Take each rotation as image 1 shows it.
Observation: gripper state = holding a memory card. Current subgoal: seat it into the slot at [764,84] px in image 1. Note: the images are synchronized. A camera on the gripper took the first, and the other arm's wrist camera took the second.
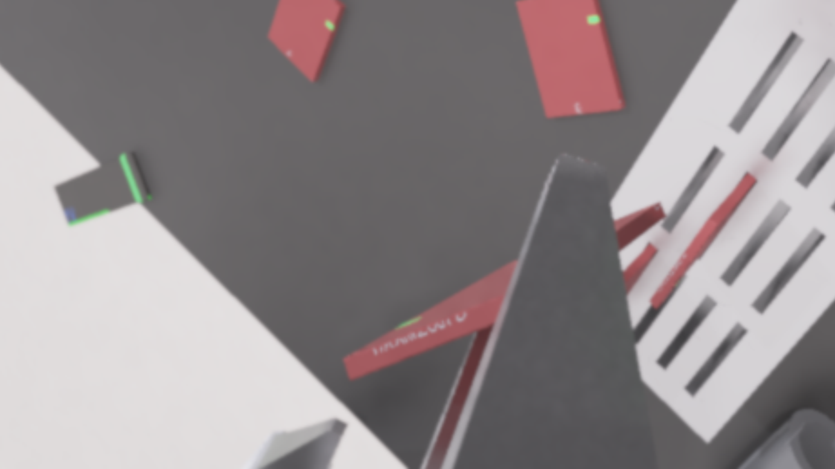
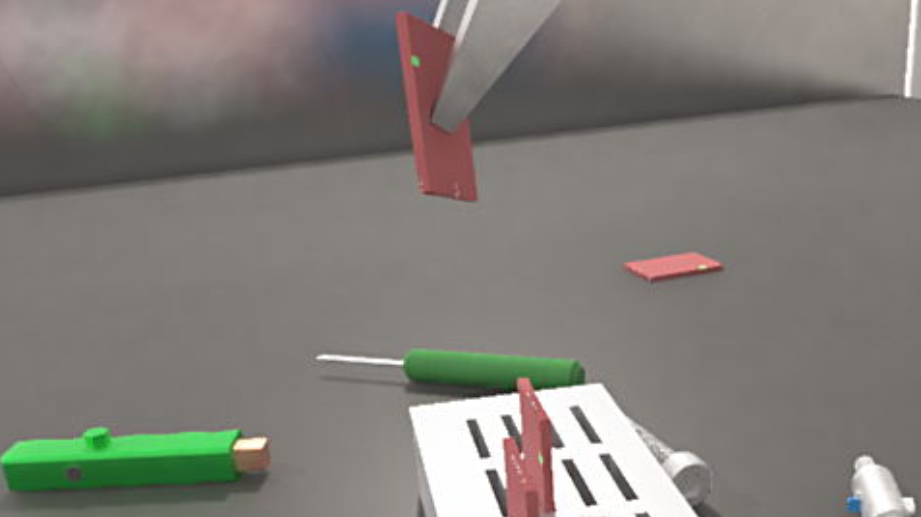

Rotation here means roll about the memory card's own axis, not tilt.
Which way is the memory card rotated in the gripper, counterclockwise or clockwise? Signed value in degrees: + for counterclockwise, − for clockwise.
-29

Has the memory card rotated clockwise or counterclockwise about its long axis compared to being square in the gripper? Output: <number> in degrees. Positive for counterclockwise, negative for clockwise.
-29
